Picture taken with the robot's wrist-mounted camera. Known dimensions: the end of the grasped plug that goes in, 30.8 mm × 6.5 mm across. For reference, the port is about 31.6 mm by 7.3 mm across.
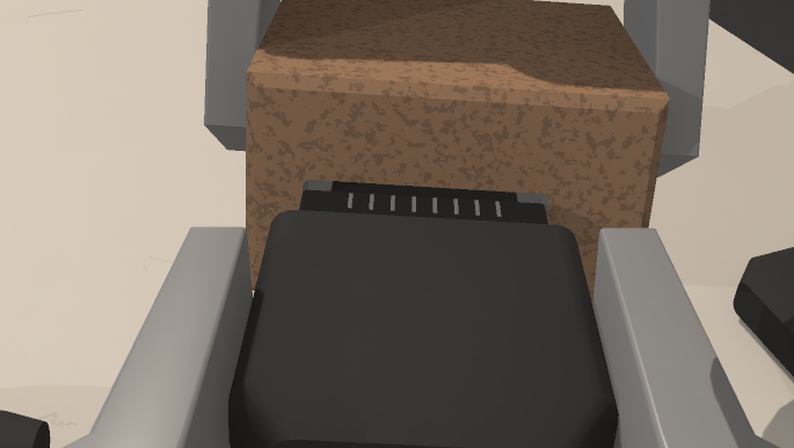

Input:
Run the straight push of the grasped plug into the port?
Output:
Not yet. Tilt the grasped plug's rear end 5° to the near side, pivoting on its leading end. Then guide it straight in.

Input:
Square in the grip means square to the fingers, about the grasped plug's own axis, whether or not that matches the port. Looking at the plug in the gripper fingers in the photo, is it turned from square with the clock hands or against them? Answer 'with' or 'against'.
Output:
with

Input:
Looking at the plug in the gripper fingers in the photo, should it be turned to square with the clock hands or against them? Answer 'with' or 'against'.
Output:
against
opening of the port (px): (424, 212)
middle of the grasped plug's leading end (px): (422, 217)
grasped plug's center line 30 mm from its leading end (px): (423, 374)
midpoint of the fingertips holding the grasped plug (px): (423, 308)
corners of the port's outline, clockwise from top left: (302, 179), (549, 194), (542, 244), (301, 230)
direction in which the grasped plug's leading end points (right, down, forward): [-0.01, -0.45, 0.89]
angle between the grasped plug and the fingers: 0°
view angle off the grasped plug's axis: 32°
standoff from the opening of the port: 1.5 mm
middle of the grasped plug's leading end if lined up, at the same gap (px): (424, 217)
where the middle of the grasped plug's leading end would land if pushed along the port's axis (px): (422, 212)
